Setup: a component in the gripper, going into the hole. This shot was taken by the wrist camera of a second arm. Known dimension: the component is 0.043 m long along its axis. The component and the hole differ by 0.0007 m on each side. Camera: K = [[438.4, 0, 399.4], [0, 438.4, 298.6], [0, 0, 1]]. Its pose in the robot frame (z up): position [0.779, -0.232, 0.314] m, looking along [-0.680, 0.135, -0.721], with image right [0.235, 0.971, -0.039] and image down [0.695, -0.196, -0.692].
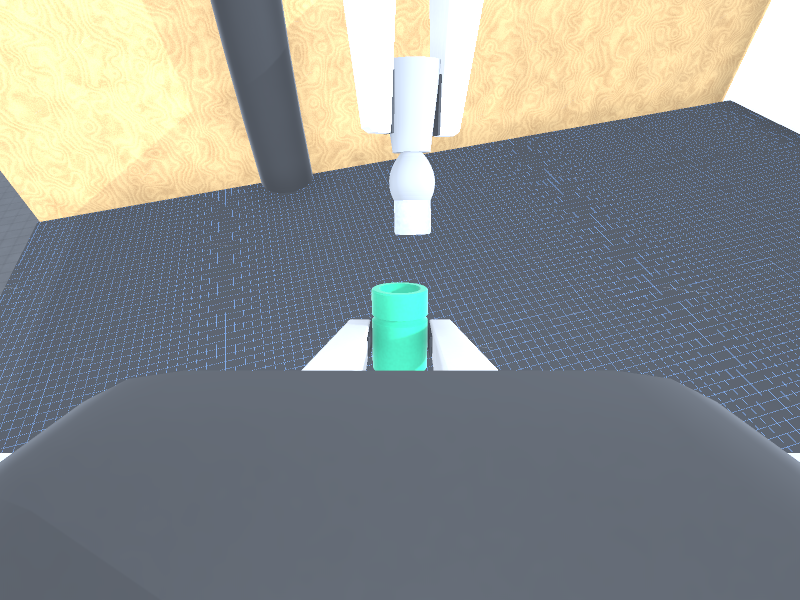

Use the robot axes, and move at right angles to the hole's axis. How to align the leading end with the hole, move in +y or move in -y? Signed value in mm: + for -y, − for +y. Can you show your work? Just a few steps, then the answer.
Move right ≈ -3.4 mm, along [0.25, 0.97, -0.03]
Move away from the camera ≈ -5.8 mm, along [-0.83, 0.20, -0.52]
y: -3.4 × 0.97 + -5.8 × 0.2 = -4.5 mm
So: 4.5
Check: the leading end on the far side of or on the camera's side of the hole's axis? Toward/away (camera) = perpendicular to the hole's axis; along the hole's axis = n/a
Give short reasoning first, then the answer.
Leading end at (412, 233), hole at (399, 288)
Gap along the axis ≈ 13.9 mm
Pushed straight in, it lands at (412, 283)
Its miss has a component of 4.7 px away from the camera
Scale that way ≈ 0.81 px/mm
Offset = 4.7 / 0.81 = 5.8 mm
So: Far side
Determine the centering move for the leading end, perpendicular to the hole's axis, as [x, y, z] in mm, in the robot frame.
[3.9, -4.5, 3.1]
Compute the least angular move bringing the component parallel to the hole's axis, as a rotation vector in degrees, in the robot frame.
[0, 3, -1]
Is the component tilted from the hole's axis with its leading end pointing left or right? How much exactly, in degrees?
Right, 1°
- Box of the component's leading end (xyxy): [395, 232, 430, 234]
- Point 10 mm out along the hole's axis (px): (399, 250)
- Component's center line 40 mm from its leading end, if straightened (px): (414, 72)
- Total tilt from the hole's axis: 3°
